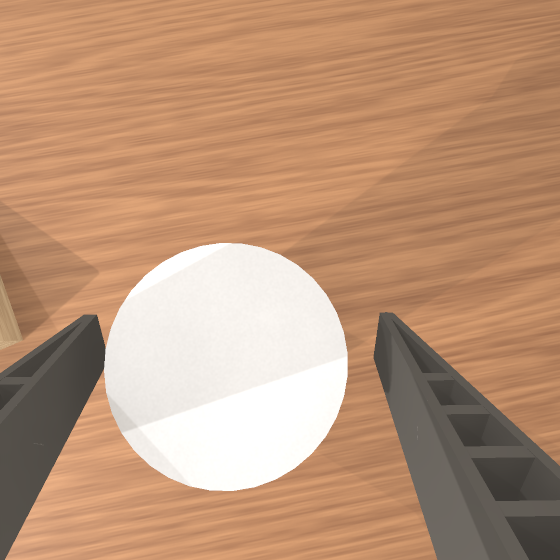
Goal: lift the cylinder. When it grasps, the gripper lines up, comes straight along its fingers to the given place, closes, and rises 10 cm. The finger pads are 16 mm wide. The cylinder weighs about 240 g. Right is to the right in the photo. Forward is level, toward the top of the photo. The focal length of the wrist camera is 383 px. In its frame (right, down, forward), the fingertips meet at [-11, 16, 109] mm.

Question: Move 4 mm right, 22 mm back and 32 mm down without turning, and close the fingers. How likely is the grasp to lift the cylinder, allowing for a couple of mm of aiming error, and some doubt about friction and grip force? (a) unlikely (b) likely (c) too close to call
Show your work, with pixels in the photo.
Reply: Open fingertips: [151, 396] and [367, 394]
Their height above the table: 56 mm
Way in: clear.
The fingers overlap it by 32 mm from their tips.
Width at the pads: 52 mm
Once gripped, the pads press on it about 20° from head-on.
Weight: about 240 g
Center of mass: [244, 349]
The pads can hold that.
Answer: b

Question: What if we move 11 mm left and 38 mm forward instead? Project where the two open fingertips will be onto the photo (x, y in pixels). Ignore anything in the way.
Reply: [71, 208] and [334, 207]

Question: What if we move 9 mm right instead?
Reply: [135, 336] and [408, 334]
